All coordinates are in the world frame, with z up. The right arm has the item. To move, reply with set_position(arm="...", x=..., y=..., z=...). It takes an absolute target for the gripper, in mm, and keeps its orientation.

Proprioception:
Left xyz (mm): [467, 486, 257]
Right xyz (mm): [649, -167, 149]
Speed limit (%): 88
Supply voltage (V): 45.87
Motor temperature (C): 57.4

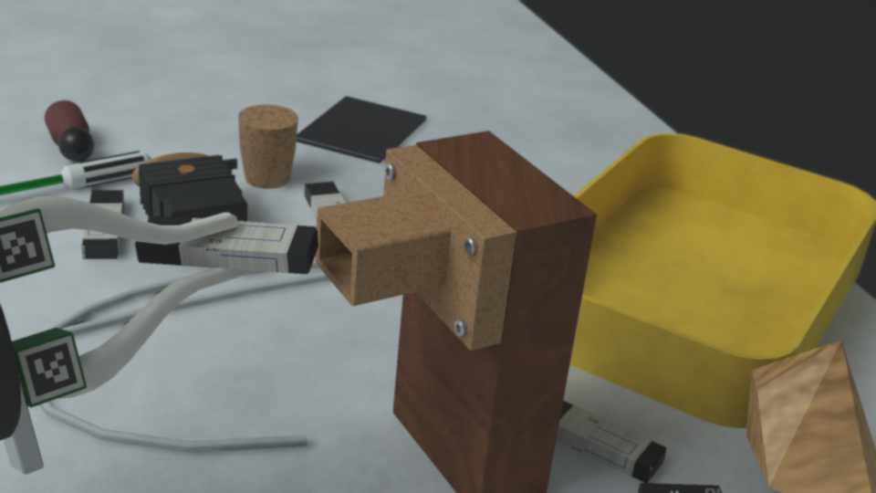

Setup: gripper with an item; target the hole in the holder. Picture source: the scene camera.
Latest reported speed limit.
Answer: 88%
